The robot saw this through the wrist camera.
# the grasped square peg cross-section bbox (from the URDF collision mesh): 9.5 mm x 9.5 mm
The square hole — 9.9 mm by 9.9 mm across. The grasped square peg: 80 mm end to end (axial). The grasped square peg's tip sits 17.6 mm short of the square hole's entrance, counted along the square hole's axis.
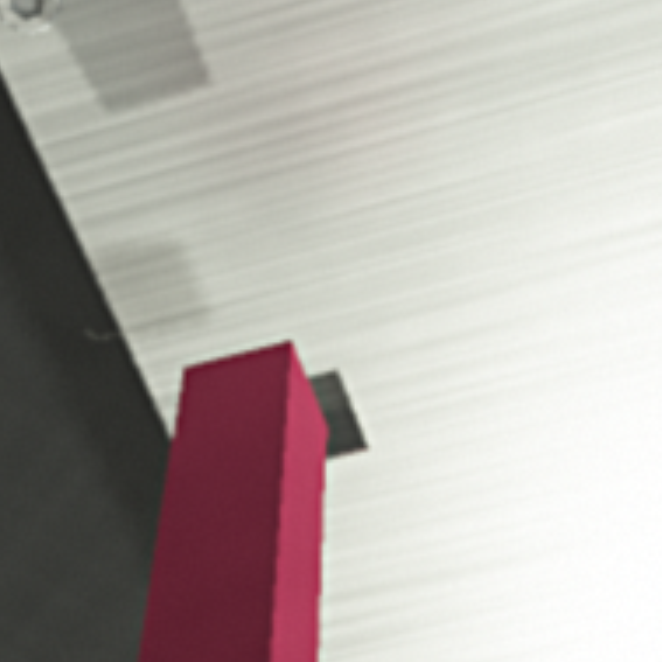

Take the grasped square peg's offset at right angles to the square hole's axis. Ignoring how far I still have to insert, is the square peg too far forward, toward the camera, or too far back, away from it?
It's too far forward.
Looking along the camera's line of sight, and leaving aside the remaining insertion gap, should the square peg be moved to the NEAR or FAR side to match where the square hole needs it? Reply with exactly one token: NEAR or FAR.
FAR
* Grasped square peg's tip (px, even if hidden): (256, 393)
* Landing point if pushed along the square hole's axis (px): (266, 279)
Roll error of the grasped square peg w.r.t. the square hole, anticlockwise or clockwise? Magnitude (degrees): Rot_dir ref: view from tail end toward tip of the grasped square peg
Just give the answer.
0 deg
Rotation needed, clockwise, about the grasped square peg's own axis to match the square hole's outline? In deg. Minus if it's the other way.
0
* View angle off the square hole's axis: 38 deg
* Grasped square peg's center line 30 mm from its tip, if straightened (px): (232, 652)
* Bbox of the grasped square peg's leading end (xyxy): [191, 341, 319, 443]
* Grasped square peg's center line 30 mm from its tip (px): (232, 652)
